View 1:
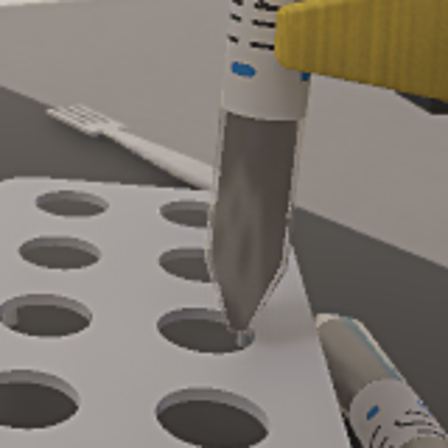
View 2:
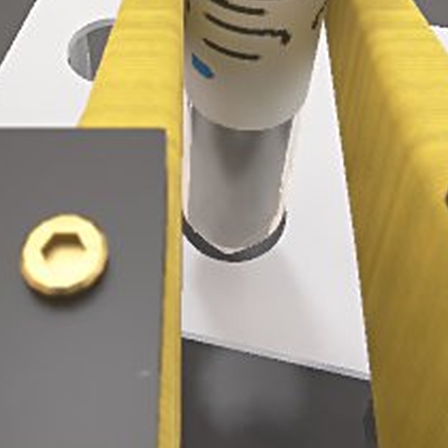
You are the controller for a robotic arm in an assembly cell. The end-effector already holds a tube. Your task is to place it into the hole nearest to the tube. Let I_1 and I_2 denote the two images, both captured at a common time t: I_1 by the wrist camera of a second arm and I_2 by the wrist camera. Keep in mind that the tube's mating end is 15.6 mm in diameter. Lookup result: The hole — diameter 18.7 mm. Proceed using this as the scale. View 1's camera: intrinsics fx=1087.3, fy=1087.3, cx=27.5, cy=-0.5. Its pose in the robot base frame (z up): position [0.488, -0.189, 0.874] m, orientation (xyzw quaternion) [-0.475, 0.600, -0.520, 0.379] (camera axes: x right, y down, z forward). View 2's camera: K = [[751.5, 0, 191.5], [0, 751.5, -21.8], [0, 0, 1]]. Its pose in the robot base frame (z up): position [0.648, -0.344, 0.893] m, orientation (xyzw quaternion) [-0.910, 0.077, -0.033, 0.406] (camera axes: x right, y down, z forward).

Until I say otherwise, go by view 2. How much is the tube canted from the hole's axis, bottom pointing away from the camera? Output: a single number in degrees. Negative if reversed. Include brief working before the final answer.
If it were straight, the tube would be seen about 29° from end-on
It's seen about 26° from end-on
Its upper end leans 29 - 26 = 3° nearer to the camera, so its bottom points further from the camera
So: +3
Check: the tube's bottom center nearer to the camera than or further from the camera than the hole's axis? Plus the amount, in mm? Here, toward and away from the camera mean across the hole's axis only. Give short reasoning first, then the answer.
View 2: bottom at (228, 242), hole at (231, 210)
View 1: bottom at (237, 330), hole at (205, 329)
Let g be the gap along the axis, d the offset away from view 2's camera, and s the offset to the right in view 2
s ≈ -0.3 mm
In view 2 it looks -5.1 mm out along the axis: 0.52 g + 0.86 d = -5.1
In view 1 it looks 0.6 mm out along the axis: 0.9 g - 0.09 d + 0.43 s = 0.6
Solving: g = 0.2 mm, d = -6.1 mm
So: 6.1 mm nearer
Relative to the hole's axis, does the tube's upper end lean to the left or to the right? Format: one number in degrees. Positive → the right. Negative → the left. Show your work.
Bottom at (228, 242)
50 mm back along its center line: (249, 43)
If it were straight, that would be at (240, 30)
The difference has a component of 9.4 px to the right
At about 8.42 px/mm, that's 9.4 / 8.42 = 1.1 mm
Its upper end leans asin(1.1 / 50) = 1° that way, so its bottom points to the left
So: +1
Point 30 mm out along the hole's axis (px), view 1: (216, 180)
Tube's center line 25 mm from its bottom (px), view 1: (251, 205)
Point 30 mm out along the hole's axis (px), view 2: (238, 98)
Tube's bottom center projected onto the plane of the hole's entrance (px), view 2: (228, 243)
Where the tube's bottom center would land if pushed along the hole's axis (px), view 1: (237, 331)
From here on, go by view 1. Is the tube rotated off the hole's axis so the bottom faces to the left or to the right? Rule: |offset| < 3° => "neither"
neither
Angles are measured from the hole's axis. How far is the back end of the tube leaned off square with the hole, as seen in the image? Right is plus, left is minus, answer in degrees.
2°
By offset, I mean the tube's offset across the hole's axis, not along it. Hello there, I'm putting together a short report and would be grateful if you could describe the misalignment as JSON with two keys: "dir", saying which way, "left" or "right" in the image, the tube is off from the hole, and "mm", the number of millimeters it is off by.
{"dir": "right", "mm": 6.0}
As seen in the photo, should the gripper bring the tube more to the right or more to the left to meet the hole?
It should bring it more to the left.
